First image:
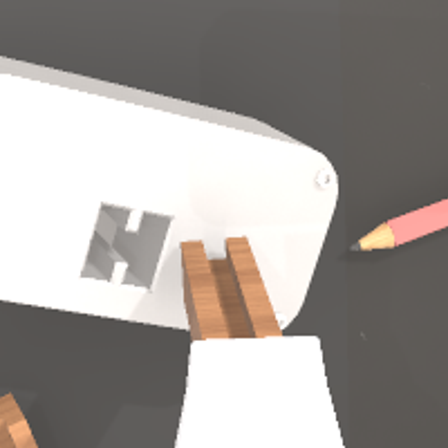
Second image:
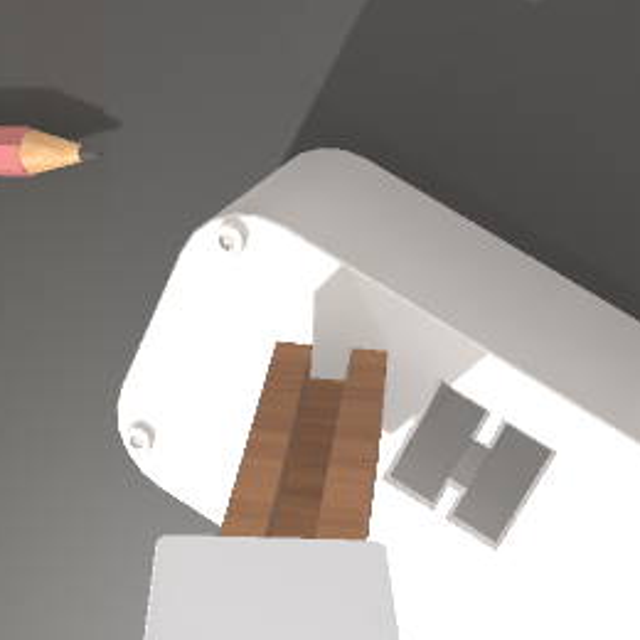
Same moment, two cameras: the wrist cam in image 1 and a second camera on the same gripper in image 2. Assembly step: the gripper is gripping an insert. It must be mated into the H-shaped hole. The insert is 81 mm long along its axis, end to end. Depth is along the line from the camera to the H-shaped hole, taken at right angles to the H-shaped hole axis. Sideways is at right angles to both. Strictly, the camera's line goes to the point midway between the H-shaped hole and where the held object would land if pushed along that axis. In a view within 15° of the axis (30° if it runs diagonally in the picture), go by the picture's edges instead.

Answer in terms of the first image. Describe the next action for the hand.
Swing the insert's back end 17° right and 3° toward the top of the picture, pivoting on its leading end. Twist it 21° clockwise, as seen from its back end. Shift the insert 18.3 mm left and 6.1 mm toward the top of the picture. Then push it straight in.
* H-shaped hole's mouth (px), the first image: [127, 248]
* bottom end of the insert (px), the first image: [214, 269]
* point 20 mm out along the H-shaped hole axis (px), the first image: [161, 281]
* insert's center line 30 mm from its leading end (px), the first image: [232, 332]
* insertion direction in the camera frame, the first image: [-0.38, -0.33, 0.86]
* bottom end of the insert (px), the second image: [328, 396]
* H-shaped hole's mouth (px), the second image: [467, 466]
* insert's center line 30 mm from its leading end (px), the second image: [304, 513]
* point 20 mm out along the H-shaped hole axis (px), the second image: [415, 542]
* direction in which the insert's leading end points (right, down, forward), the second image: [0.09, -0.36, 0.93]
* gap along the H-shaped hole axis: 3.5 mm
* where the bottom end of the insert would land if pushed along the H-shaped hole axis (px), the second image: [338, 385]
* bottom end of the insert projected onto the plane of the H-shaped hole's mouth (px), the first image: [208, 264]
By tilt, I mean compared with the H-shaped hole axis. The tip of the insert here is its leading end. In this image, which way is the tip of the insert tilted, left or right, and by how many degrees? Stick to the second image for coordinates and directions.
Left, 14 degrees
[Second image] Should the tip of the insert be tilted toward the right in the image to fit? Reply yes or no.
yes
